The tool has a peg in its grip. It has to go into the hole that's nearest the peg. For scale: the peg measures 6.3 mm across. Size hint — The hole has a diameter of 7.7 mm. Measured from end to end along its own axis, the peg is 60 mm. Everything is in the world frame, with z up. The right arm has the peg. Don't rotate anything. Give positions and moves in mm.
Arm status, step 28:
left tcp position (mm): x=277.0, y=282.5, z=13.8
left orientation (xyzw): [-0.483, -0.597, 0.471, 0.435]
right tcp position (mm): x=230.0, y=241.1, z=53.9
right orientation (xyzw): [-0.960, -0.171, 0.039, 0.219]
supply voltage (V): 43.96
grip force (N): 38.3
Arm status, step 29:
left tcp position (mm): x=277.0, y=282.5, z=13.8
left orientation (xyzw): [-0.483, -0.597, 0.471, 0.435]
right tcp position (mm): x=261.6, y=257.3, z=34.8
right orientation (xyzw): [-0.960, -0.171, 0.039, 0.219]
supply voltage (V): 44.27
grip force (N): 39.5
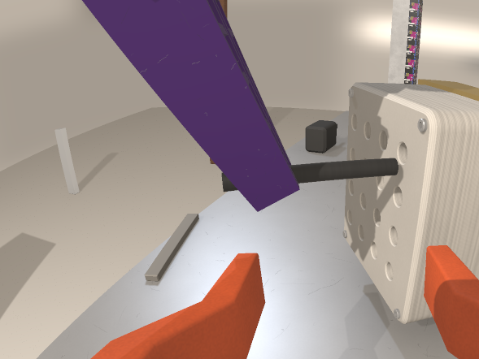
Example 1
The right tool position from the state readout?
x=261.6, y=257.3, z=34.8
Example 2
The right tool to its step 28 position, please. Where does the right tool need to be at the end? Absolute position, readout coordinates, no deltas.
x=230.0, y=241.1, z=53.9
